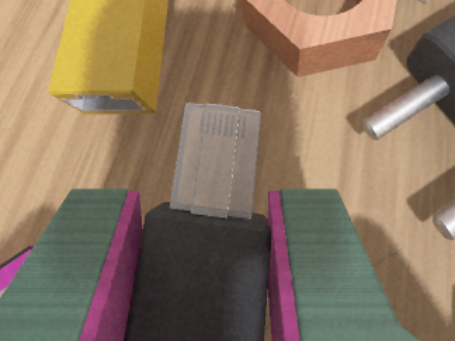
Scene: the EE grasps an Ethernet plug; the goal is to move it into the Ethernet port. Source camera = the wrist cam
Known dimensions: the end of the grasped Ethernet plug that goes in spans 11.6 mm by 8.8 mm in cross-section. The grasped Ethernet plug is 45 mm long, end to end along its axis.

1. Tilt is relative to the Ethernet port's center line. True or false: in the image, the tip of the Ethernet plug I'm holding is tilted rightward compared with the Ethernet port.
True

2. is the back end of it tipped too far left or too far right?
left

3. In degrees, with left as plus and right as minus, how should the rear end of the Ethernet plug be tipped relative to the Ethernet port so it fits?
-4.0°

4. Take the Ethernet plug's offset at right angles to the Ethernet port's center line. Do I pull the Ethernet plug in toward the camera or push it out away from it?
Push it out away from the camera, 11.5 mm.

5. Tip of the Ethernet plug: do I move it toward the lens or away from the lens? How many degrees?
Away from the lens, 9.6°

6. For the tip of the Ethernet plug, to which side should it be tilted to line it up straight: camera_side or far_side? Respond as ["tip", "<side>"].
["tip", "far_side"]

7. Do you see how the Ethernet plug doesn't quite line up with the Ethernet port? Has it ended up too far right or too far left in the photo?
It's ended up too far right.
